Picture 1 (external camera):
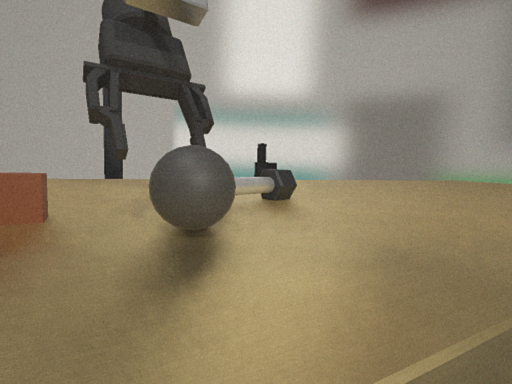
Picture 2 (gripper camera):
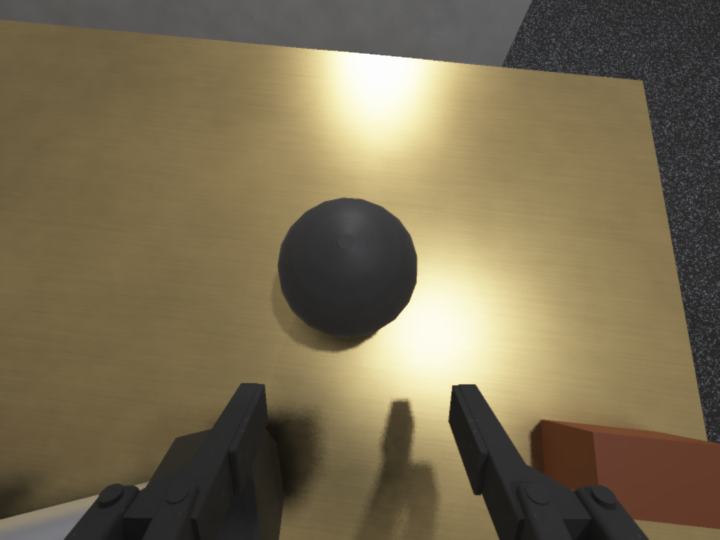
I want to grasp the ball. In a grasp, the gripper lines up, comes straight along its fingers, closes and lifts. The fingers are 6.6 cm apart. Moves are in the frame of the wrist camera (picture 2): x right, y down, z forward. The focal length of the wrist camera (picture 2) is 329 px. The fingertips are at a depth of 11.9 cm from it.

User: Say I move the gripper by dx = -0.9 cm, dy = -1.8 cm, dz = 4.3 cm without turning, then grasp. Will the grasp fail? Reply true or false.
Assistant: true

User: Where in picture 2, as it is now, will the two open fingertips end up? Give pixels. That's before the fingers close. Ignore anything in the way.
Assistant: [273, 330] and [407, 330]

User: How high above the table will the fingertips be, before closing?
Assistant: 2.2 cm
